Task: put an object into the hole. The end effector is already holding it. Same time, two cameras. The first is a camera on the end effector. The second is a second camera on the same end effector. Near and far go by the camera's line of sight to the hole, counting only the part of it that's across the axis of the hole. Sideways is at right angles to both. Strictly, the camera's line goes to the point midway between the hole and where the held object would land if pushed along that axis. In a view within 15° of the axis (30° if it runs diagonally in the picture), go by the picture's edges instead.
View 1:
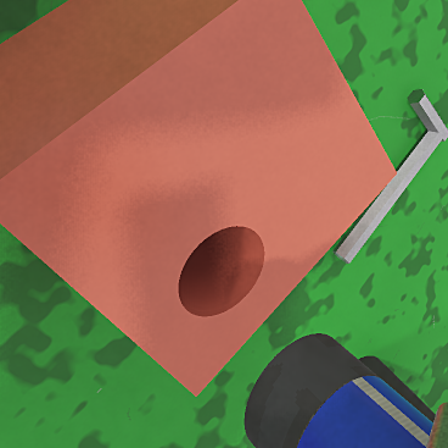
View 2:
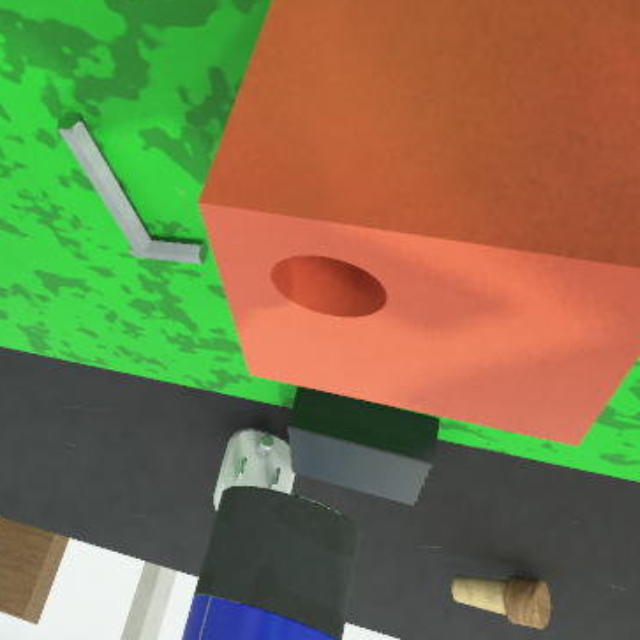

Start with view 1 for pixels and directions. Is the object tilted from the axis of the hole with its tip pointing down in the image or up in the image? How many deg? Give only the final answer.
0 degrees
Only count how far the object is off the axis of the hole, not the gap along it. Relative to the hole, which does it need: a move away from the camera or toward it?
away
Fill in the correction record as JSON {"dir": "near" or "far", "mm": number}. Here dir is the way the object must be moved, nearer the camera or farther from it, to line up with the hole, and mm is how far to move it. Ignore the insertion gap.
{"dir": "far", "mm": 2.5}
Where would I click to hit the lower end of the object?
(294, 388)
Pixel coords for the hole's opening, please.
(223, 271)
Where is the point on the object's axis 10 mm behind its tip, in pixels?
(342, 436)
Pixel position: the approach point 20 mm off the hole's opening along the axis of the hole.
(292, 333)
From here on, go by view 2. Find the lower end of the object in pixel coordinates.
(291, 510)
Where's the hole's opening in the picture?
(327, 287)
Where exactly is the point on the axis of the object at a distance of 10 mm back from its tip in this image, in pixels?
(266, 616)
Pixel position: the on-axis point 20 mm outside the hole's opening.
(291, 440)
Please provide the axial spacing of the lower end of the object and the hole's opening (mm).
28.4 mm
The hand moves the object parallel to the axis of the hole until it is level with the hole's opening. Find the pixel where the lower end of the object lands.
(345, 272)
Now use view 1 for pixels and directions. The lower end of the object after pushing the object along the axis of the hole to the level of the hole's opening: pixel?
(192, 286)
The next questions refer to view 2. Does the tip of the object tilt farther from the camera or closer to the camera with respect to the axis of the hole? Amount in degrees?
0 degrees
